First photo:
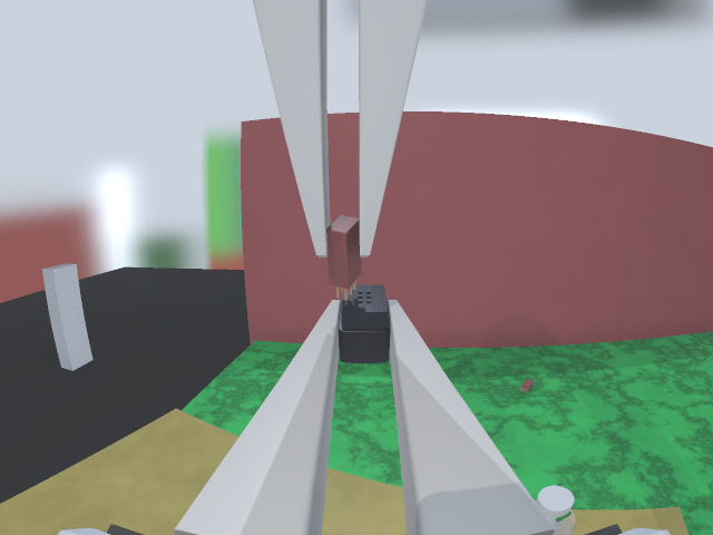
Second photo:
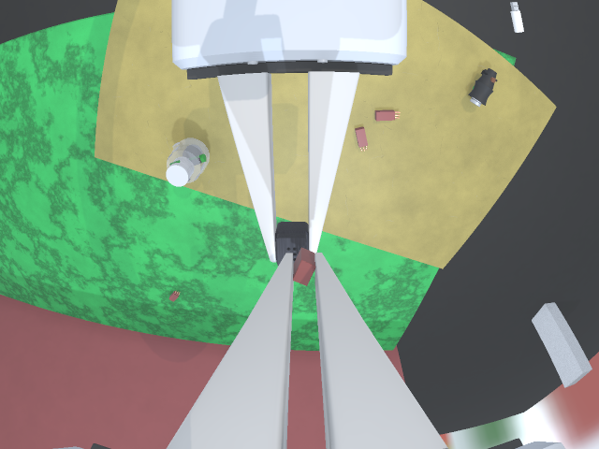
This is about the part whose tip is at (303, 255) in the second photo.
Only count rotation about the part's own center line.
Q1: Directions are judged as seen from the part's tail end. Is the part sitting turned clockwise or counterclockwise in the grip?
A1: Clockwise
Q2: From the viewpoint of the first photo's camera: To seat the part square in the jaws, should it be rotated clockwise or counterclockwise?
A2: Counterclockwise
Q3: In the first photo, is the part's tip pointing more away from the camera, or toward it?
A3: Away
